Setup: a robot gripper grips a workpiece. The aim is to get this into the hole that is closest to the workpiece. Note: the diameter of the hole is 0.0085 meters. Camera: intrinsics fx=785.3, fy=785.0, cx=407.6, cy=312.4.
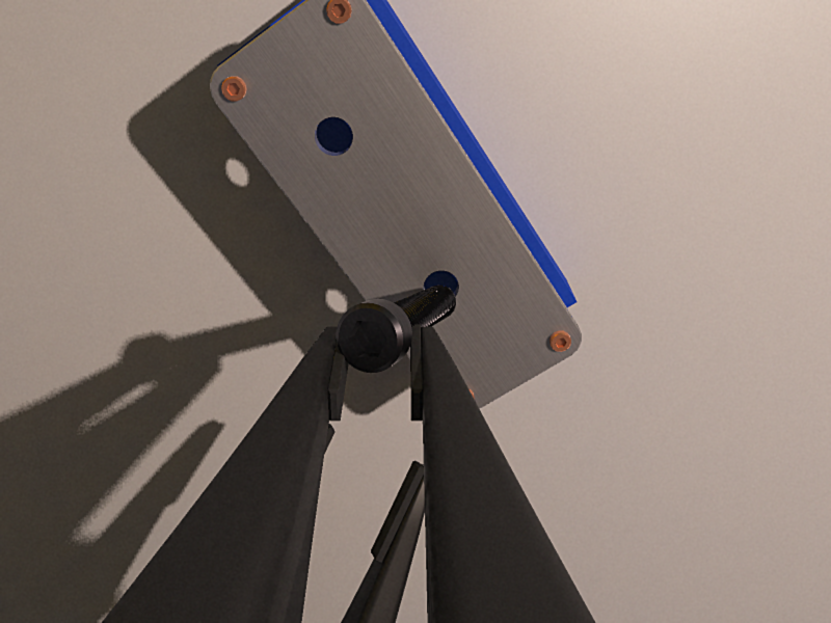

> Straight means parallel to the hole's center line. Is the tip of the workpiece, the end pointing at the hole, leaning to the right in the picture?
Yes
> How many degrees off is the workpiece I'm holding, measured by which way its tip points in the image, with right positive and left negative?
16°
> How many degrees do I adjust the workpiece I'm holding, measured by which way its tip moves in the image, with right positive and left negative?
-16°
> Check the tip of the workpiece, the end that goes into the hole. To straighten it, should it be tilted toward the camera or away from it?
Toward the camera
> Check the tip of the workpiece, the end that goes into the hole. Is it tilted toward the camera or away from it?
Away from it
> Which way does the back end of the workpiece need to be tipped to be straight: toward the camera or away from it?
The back end needs to be tipped away from the camera.
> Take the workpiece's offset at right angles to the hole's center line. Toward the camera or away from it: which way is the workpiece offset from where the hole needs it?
Away
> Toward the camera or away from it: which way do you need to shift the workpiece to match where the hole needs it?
Toward
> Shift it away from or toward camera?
Toward
